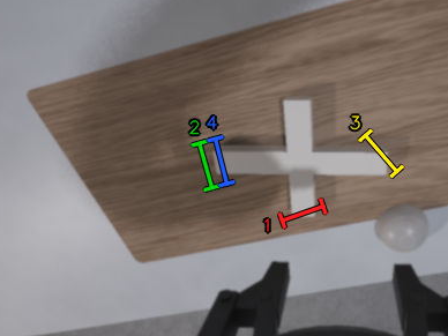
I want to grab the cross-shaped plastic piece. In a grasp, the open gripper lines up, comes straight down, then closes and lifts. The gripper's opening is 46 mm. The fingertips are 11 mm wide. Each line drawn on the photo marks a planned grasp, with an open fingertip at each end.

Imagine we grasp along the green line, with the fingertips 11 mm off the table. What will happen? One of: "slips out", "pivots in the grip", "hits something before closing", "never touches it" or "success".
never touches it
